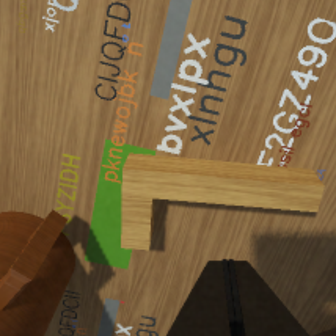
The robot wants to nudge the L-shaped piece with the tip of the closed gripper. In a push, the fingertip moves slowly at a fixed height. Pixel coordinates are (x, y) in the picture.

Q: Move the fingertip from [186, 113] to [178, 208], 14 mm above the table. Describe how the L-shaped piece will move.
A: It slides, and turns counterclockwise by about 25° (seen from above).
